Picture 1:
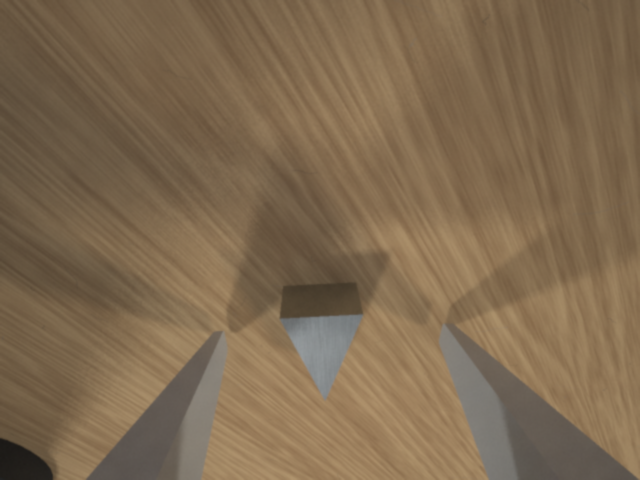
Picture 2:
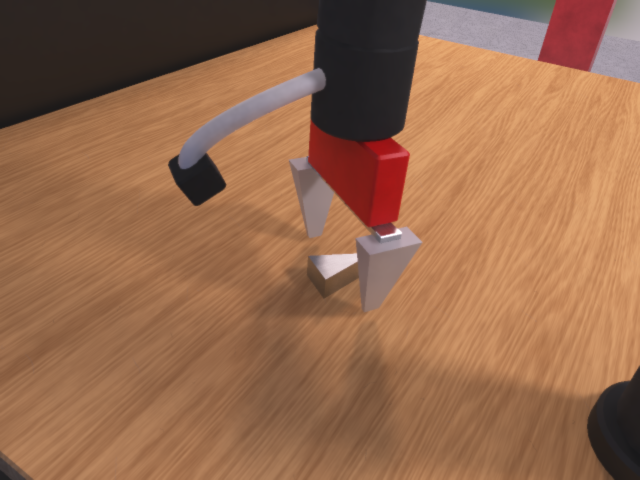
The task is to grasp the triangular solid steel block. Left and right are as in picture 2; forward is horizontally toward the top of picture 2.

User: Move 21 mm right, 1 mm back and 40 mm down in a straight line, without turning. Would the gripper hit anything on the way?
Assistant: Yes
